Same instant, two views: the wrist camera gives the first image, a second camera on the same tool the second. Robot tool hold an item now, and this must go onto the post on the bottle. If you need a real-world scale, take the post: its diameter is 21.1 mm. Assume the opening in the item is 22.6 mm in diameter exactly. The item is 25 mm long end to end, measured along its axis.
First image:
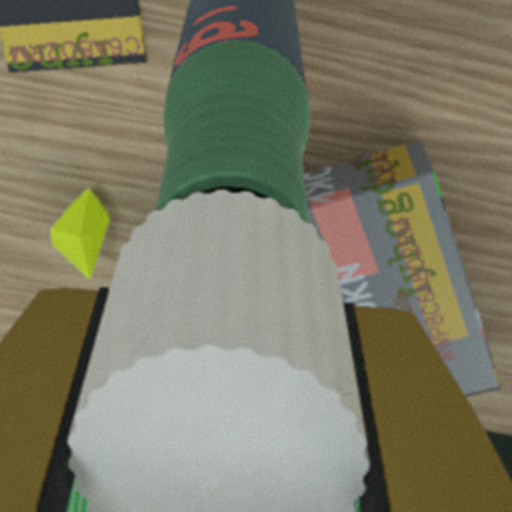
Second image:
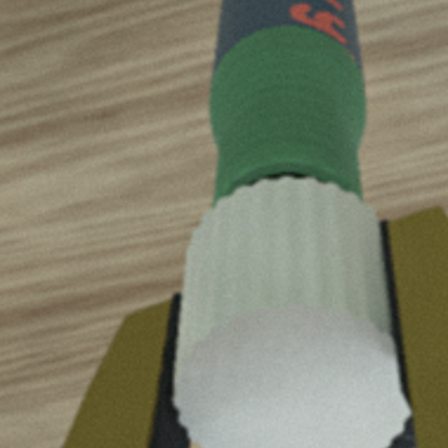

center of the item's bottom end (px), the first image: (226, 287)
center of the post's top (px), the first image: (230, 242)
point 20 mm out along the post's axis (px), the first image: (224, 359)
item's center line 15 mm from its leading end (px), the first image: (221, 382)
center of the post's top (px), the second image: (288, 227)
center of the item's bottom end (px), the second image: (290, 264)
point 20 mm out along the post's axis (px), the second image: (288, 317)
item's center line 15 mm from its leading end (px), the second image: (292, 340)
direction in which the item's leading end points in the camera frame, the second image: [-0.02, -0.59, 0.81]
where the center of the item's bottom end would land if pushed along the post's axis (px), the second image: (290, 227)
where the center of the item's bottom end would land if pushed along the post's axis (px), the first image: (228, 241)
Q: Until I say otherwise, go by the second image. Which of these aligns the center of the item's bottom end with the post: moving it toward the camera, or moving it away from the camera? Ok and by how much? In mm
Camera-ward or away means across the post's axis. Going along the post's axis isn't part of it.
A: 0.0 mm
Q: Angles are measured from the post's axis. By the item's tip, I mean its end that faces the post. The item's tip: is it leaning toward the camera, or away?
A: toward
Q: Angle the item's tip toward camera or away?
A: away
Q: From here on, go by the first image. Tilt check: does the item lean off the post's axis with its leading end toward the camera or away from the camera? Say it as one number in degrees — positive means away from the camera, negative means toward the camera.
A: 2
